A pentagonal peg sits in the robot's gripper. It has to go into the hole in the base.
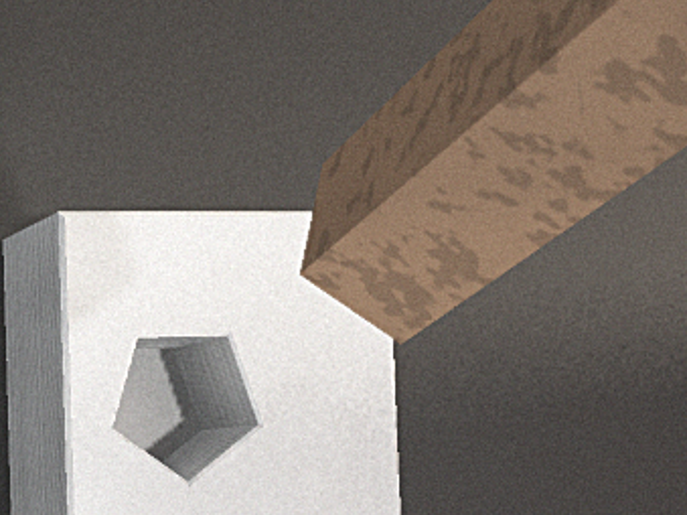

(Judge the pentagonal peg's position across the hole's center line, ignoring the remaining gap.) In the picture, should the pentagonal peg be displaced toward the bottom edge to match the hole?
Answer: Yes
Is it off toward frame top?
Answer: Yes
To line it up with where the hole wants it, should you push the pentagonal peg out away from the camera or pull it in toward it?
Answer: Push out
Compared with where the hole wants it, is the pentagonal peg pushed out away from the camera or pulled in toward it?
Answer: Pulled in
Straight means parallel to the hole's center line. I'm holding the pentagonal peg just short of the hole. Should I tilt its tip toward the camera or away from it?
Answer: Away from the camera.
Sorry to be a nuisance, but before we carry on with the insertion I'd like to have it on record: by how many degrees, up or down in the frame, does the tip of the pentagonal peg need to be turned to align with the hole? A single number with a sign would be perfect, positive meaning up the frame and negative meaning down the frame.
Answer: +11°
